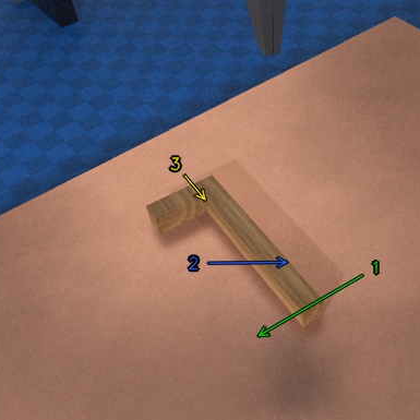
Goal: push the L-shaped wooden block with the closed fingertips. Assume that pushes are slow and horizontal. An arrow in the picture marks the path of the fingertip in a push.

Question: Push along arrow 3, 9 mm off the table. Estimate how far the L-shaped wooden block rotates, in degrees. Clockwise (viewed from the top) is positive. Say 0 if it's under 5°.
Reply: 0
